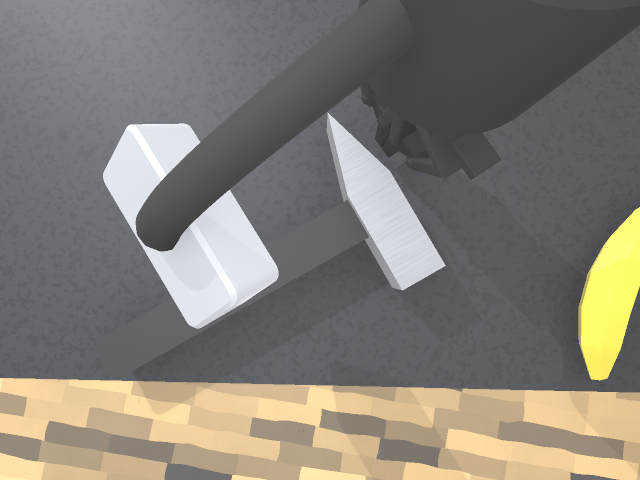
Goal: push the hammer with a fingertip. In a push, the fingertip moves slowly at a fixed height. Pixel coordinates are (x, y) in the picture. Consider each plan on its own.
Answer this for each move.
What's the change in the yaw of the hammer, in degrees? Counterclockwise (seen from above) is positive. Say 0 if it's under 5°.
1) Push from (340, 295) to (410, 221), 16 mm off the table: 28
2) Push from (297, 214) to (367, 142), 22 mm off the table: -28
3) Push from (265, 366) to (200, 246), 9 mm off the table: -31
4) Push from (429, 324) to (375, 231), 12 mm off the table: 0
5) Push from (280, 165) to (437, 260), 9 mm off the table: 0
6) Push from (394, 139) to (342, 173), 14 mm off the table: 27
